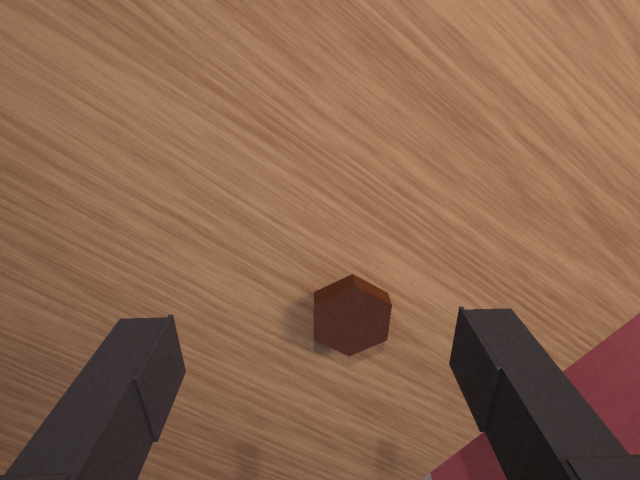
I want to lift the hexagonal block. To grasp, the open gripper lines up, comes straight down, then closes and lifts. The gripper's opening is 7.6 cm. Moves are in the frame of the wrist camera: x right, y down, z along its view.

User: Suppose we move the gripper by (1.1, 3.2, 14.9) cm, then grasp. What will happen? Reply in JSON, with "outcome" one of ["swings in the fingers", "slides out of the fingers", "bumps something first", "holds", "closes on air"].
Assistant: {"outcome": "holds"}

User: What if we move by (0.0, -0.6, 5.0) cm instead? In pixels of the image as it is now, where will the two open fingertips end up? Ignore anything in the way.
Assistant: (226, 294) and (410, 289)

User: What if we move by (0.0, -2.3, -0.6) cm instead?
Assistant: (171, 260) and (461, 253)

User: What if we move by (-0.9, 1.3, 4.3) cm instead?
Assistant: (198, 346) and (391, 340)

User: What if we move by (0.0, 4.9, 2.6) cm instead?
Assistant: (207, 465) and (427, 458)

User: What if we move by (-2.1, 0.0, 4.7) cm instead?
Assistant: (172, 311) and (360, 306)

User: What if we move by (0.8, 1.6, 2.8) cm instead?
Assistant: (234, 365) and (449, 359)

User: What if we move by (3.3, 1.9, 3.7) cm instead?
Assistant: (303, 367) and (504, 362)
